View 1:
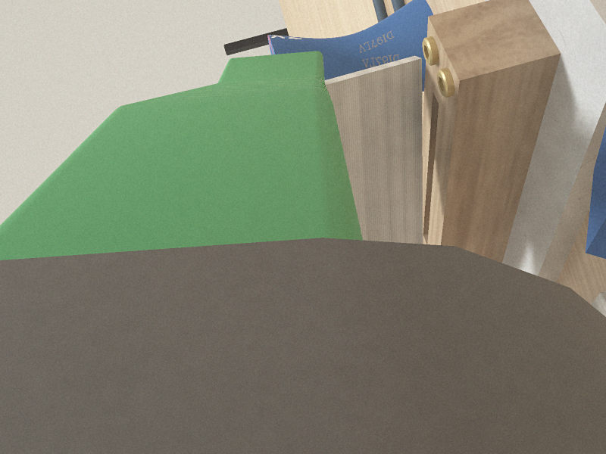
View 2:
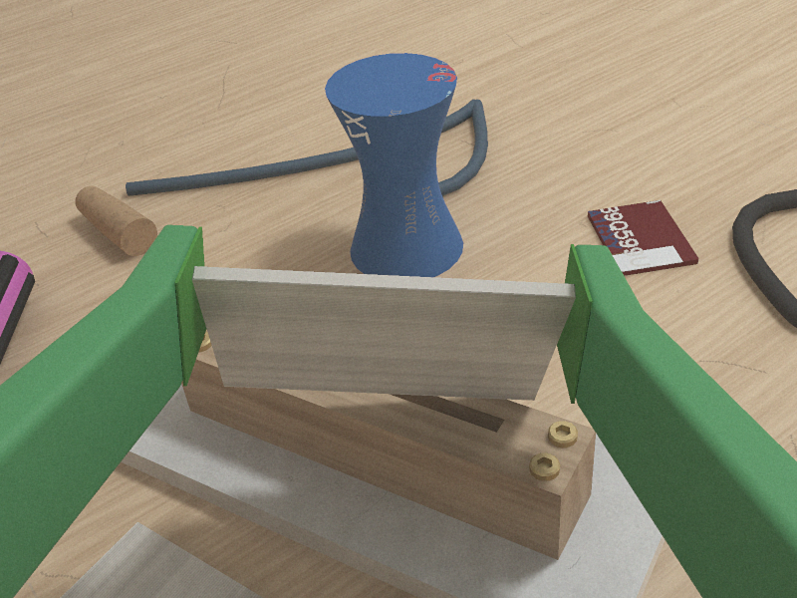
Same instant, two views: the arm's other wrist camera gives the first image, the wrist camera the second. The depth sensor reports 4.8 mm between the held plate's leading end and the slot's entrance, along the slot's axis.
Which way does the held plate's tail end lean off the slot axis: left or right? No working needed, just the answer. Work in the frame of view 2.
right
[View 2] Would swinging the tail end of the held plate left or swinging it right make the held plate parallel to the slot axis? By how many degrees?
left, 4°
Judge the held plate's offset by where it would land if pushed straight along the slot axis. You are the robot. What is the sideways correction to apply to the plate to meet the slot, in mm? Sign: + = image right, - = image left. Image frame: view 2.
-3 mm
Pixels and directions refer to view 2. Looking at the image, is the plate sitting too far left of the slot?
No
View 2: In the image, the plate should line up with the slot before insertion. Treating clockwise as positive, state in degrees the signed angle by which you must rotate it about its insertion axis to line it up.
+27°
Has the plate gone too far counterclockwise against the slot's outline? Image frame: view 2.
Yes
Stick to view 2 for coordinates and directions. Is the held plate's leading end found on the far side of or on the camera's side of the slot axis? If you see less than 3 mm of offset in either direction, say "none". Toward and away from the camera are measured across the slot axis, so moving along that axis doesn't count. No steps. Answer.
camera's side
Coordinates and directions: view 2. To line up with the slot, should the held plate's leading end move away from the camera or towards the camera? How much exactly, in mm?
away, 9 mm
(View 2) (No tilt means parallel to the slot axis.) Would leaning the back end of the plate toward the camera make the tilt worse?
Yes
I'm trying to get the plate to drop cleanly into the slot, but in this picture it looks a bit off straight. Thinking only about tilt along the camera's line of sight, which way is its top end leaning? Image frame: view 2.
Toward the camera
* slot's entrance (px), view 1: [429, 179]
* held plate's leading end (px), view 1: [419, 183]
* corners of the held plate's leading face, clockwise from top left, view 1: [415, 56], [422, 58], [423, 290], [417, 285]
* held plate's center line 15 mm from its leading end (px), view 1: [371, 200]
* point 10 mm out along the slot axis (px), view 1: [394, 189]
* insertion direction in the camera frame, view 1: [0.96, -0.26, 0.03]
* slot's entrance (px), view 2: [363, 377]
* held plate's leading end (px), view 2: [379, 388]
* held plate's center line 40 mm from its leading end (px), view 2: [384, 296]
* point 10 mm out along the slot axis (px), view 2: [358, 345]
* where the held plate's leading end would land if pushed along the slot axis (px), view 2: [381, 403]
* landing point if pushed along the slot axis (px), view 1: [437, 178]
